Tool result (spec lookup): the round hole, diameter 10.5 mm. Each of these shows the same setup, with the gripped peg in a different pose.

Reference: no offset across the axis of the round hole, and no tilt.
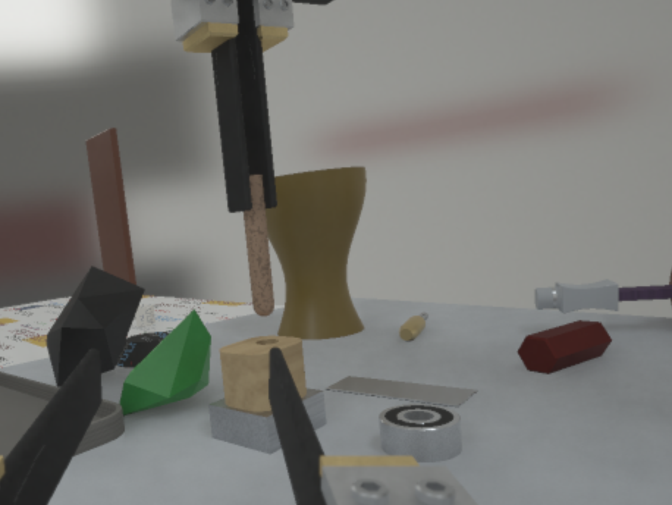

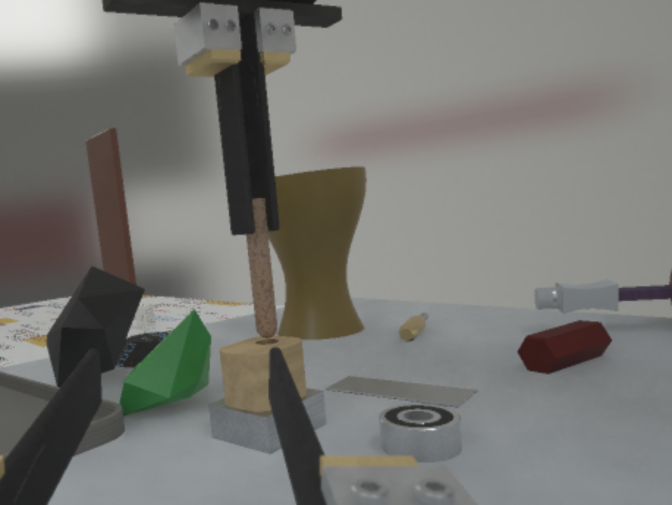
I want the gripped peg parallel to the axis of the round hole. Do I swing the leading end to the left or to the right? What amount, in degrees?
0 degrees
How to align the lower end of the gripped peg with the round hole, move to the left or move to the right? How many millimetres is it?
0 mm
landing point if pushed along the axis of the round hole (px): (268, 341)

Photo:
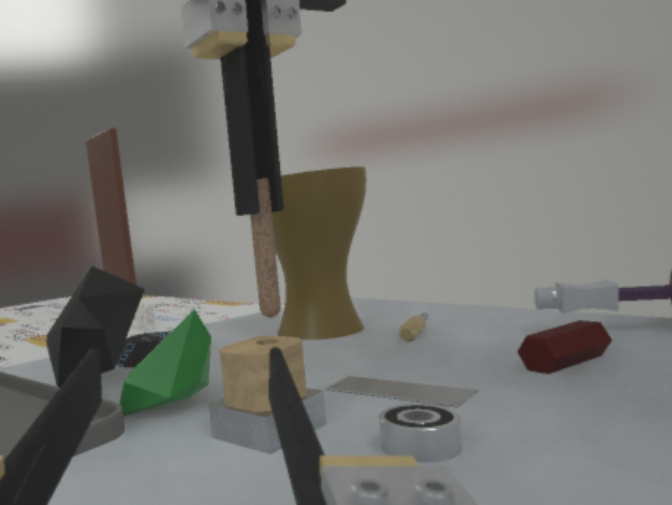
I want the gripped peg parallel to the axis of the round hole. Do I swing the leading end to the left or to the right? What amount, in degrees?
0 degrees
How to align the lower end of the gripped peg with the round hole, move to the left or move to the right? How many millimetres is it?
3 mm left
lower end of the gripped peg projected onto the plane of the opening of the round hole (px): (273, 339)

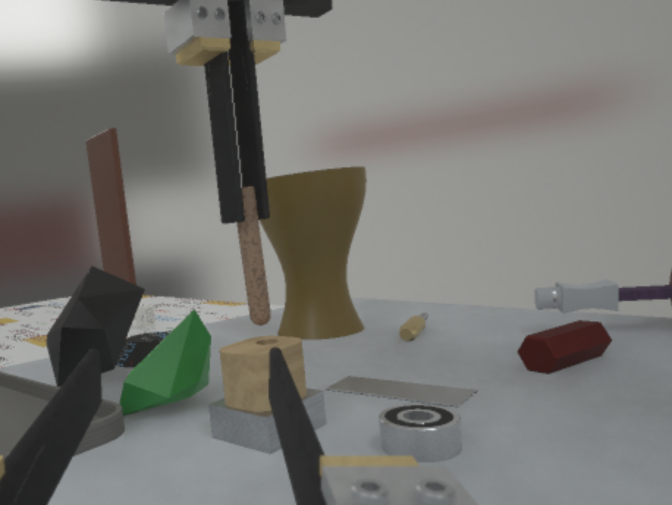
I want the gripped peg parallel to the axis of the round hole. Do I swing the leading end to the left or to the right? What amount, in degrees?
2 degrees left
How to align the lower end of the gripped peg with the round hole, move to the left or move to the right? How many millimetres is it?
2 mm right
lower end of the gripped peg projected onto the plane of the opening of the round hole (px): (263, 341)

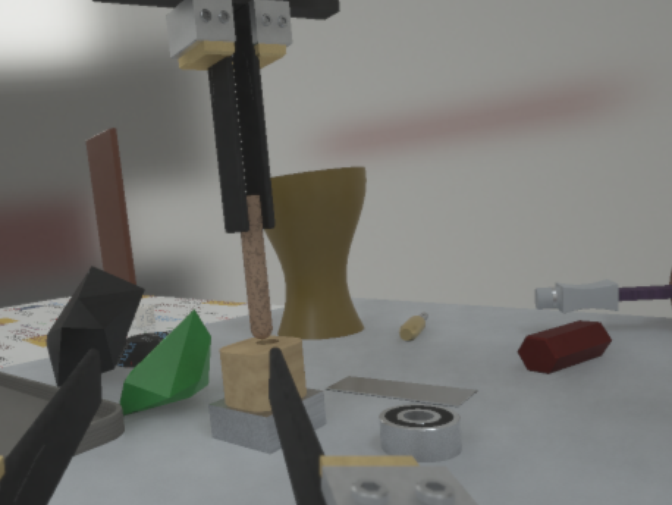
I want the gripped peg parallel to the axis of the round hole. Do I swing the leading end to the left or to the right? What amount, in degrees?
0 degrees
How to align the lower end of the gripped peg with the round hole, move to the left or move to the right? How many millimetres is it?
2 mm right
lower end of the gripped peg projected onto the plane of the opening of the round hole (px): (263, 345)

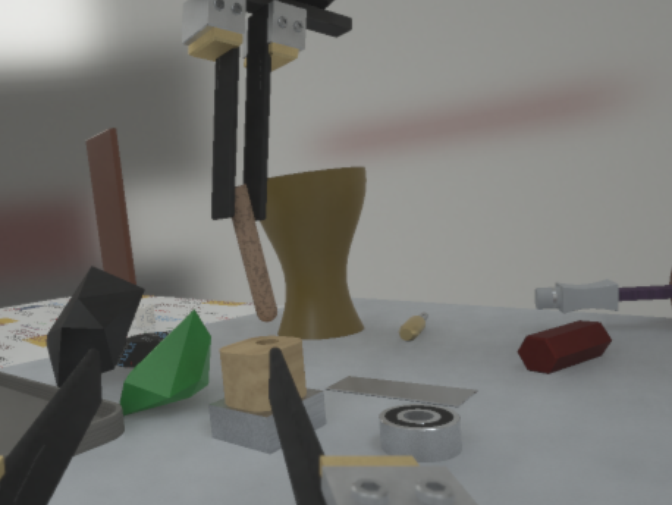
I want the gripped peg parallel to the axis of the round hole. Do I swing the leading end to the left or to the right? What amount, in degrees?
8 degrees left
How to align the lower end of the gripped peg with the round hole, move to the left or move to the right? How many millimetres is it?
2 mm left
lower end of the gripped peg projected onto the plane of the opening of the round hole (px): (271, 340)

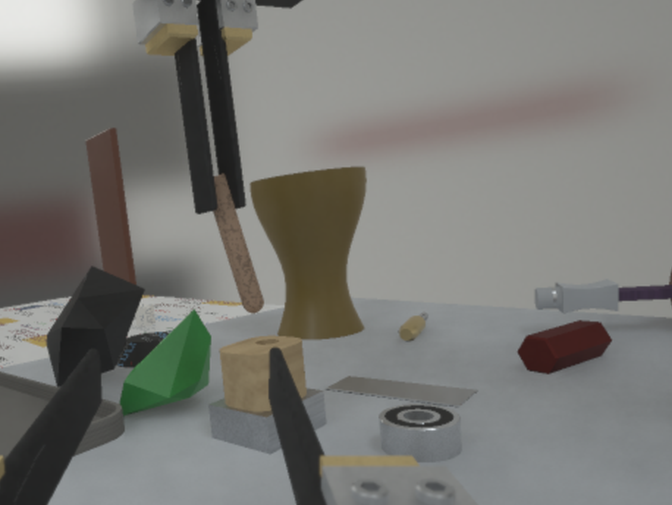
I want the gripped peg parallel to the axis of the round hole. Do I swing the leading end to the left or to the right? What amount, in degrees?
11 degrees left
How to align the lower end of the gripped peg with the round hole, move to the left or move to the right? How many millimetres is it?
4 mm right
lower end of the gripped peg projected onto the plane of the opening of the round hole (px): (259, 343)

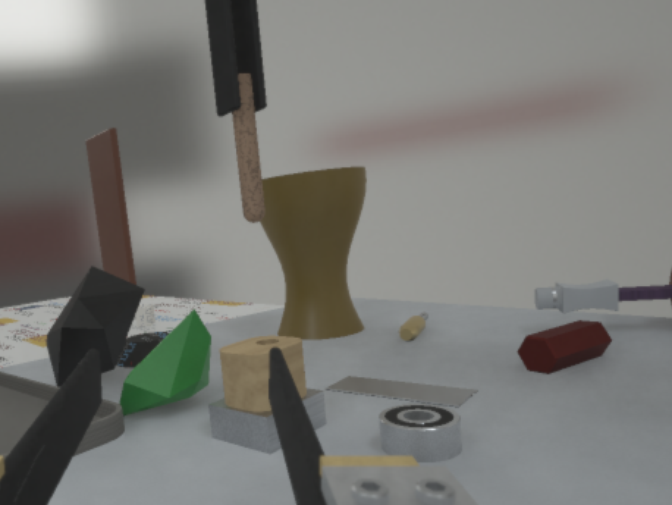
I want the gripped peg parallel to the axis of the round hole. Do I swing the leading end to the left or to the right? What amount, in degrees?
0 degrees
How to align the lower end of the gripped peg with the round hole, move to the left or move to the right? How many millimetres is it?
0 mm
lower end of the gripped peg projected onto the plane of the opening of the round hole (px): (267, 341)
